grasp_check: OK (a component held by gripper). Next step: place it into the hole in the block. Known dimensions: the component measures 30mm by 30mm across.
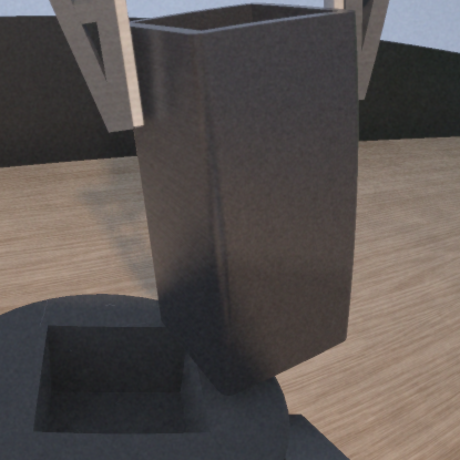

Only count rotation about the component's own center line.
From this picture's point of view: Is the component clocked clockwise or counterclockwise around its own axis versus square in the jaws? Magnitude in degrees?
Counterclockwise, 19.6°
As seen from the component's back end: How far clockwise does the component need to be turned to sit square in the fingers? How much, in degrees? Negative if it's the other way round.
+19.6
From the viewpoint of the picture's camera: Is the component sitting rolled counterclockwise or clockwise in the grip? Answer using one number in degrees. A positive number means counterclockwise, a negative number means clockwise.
+19.6
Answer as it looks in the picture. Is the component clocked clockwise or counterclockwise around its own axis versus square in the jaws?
Counterclockwise
